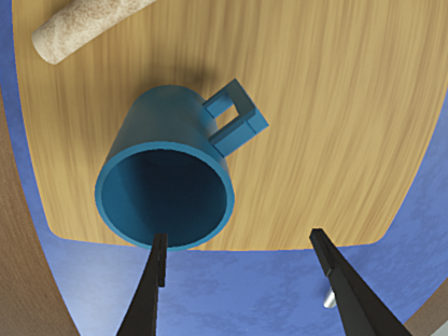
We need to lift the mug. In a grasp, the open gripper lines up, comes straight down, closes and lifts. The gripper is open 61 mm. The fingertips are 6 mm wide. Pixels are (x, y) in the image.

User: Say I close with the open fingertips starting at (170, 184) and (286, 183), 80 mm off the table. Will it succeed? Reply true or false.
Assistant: true
